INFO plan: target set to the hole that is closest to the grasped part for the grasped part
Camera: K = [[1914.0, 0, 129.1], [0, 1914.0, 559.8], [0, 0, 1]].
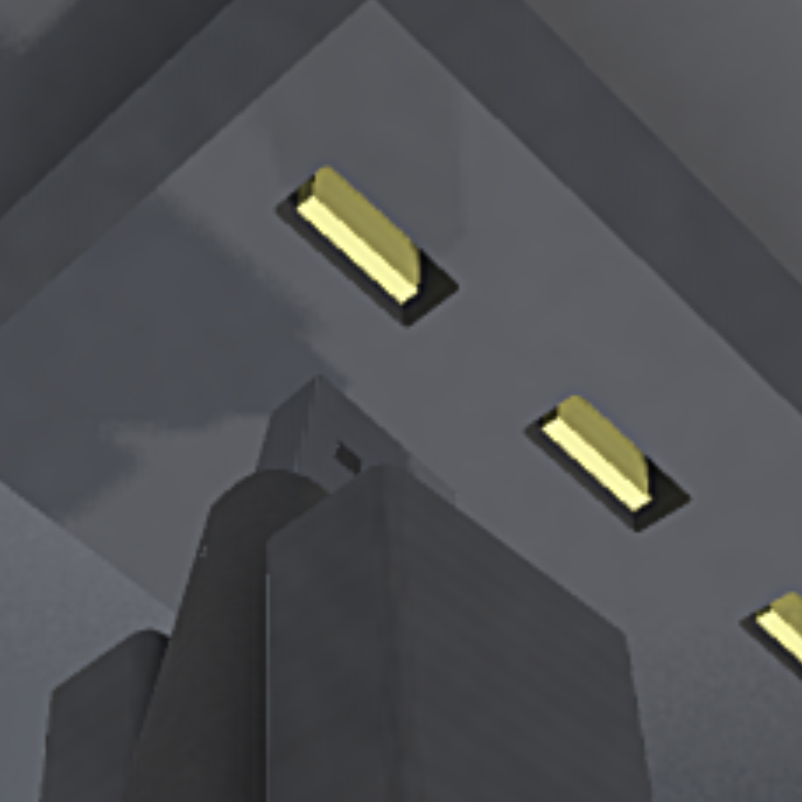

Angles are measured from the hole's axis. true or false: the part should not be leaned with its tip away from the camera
true

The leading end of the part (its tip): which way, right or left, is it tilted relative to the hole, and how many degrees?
Right, 5°

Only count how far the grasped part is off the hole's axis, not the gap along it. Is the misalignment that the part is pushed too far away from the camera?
Yes

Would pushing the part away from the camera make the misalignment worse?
Yes

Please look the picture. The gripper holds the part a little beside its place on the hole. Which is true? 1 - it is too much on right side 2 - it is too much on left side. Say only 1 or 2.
1

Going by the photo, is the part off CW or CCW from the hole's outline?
It's off 3° CCW.

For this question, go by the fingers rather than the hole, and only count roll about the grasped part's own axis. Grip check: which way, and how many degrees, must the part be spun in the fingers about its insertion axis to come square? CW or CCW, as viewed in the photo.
CW 3°
